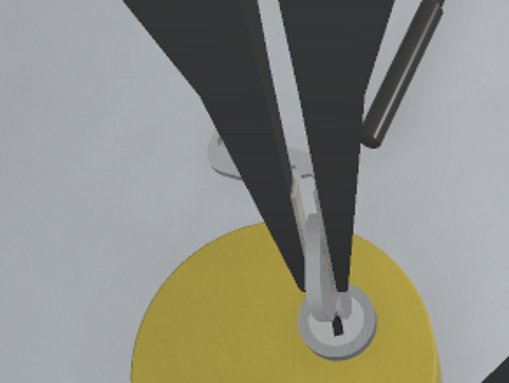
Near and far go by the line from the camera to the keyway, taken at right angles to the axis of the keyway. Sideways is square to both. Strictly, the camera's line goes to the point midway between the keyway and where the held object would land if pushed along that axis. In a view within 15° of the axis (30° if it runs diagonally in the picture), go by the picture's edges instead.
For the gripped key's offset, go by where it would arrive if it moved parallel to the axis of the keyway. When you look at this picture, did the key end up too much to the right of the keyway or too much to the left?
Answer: right
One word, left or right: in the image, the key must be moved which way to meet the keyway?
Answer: left
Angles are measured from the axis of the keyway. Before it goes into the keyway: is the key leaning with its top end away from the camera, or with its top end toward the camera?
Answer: toward
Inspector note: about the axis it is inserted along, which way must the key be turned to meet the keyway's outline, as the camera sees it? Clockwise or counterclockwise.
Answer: counterclockwise
